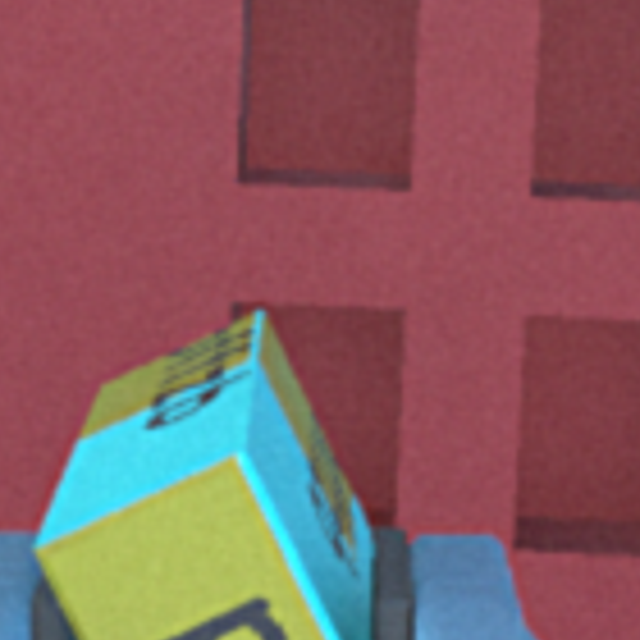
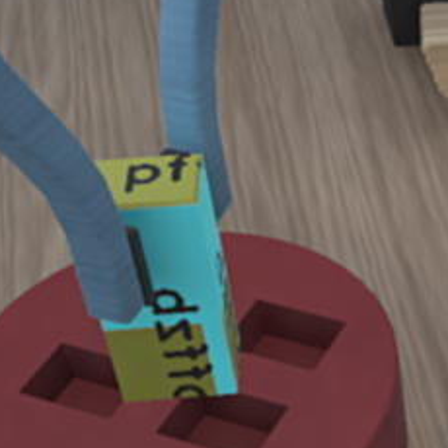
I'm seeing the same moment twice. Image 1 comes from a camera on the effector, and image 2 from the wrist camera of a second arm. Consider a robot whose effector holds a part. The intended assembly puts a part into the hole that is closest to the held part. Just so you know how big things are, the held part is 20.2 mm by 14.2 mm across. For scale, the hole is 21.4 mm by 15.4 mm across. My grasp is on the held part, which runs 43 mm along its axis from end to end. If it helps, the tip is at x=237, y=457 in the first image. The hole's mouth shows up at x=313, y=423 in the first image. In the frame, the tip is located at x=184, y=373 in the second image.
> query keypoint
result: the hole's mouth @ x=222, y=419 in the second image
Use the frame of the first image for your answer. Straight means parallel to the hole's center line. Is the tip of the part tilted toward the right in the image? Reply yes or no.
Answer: no

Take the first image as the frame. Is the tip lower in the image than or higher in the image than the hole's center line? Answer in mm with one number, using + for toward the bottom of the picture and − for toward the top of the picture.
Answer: -1.8

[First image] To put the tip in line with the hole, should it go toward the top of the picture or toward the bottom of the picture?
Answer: Down

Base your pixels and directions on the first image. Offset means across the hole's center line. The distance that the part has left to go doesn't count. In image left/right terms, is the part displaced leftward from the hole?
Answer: Yes

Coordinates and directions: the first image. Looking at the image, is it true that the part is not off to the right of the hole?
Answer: Yes

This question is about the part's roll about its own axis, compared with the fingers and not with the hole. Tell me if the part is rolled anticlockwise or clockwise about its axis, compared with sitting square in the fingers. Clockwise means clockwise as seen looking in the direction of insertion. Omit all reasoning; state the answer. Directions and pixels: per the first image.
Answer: Anticlockwise

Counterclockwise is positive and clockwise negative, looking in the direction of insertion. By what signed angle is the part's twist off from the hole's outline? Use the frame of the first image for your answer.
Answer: +28°
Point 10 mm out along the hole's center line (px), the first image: x=307, y=454
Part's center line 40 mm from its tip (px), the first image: x=213, y=631
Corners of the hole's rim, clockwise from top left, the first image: x=231, y=301, x=405, y=309, x=395, y=545, x=222, y=537
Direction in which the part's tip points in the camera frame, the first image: [-0.03, -0.09, 1.00]
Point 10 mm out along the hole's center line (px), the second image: x=213, y=384
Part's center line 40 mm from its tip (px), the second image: x=140, y=195
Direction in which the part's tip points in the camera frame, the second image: [0.00, 0.72, 0.70]
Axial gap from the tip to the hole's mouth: 17.5 mm
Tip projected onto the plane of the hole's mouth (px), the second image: x=201, y=436
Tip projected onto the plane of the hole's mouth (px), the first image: x=254, y=403

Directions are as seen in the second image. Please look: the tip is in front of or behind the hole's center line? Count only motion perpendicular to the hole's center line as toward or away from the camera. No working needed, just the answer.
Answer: In front

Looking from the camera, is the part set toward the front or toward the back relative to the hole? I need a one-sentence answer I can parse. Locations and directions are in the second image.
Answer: It is set toward the front.
